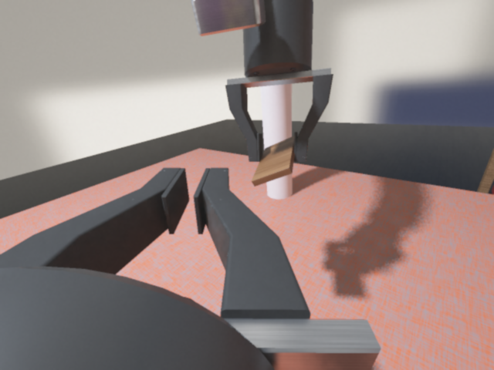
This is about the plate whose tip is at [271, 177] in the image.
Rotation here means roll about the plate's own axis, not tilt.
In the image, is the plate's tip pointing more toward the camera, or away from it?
toward
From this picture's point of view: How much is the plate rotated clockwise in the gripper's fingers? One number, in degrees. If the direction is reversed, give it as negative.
-22
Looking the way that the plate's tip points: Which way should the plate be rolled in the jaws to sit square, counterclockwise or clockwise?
counterclockwise
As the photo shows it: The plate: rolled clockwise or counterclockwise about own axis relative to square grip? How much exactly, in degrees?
22° counterclockwise
